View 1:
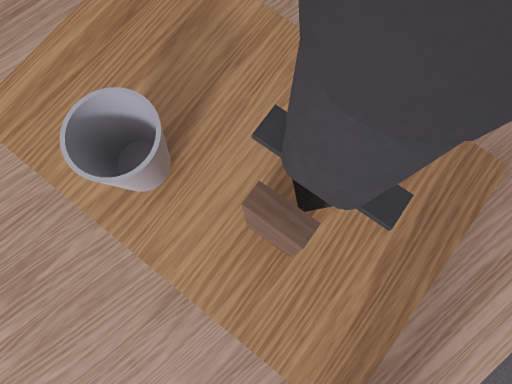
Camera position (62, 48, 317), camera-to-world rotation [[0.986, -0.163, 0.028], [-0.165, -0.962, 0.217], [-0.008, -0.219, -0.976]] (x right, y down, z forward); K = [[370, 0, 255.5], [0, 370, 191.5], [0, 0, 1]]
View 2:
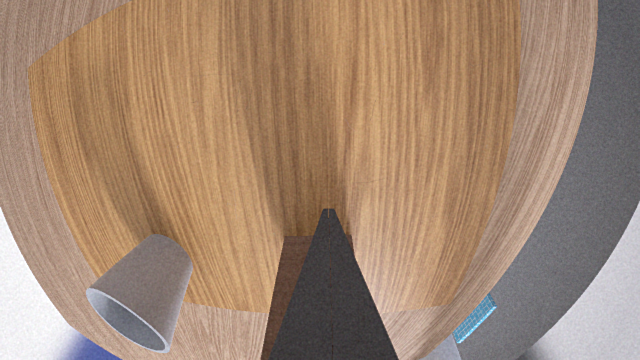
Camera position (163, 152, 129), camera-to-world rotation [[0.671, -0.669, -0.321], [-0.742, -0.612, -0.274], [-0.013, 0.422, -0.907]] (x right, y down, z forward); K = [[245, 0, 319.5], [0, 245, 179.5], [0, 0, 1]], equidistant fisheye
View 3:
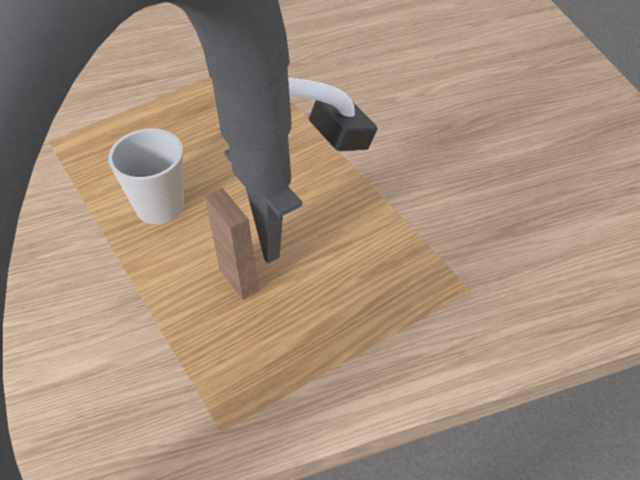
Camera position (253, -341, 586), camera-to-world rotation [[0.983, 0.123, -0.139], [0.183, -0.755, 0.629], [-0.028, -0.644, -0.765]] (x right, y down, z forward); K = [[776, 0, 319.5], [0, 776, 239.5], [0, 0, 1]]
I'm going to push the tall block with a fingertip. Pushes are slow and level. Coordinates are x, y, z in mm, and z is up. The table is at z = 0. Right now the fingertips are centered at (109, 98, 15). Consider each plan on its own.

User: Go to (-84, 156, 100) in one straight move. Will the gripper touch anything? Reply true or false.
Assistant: true

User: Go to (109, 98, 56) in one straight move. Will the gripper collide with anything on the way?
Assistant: No.

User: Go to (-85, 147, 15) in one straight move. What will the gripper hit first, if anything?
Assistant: The tall block
